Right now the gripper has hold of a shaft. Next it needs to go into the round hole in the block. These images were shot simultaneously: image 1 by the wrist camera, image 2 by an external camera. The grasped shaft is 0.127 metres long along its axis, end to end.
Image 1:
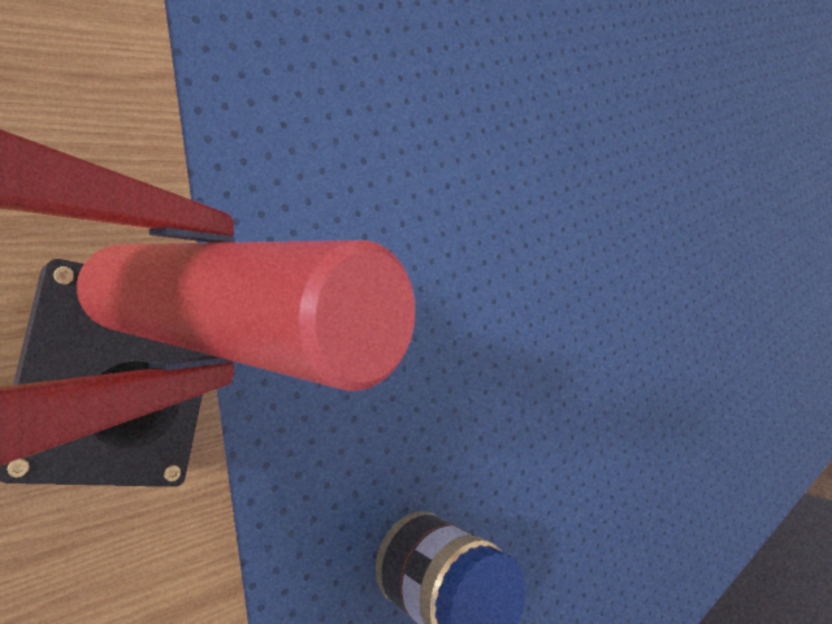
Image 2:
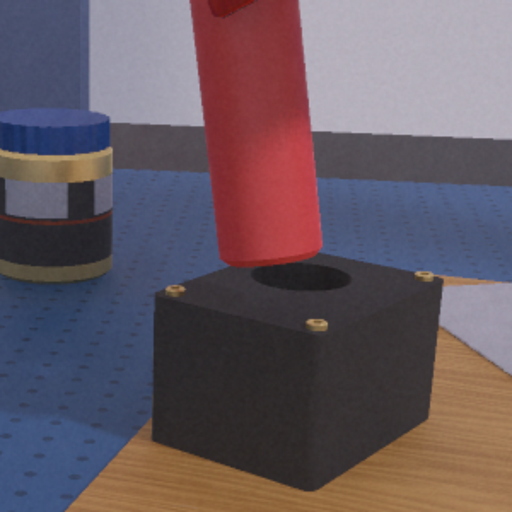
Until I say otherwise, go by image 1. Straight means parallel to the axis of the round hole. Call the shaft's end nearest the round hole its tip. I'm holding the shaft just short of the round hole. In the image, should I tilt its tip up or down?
Down

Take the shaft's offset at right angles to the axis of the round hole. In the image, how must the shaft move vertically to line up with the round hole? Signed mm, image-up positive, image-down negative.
-43 mm

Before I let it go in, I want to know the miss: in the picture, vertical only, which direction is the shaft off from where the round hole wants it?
Up

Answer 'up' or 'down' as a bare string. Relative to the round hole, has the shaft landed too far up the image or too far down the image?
up

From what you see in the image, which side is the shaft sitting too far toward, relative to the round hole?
The left

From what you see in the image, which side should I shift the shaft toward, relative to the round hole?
The right

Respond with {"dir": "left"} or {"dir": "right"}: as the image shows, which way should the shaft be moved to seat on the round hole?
{"dir": "right"}

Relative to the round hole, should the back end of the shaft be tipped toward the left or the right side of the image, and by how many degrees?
Toward the left side, 11.1 degrees

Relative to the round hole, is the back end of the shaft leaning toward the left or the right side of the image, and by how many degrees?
Toward the right side, 11.1 degrees

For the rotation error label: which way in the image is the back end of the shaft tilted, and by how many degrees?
Right, 11.1°
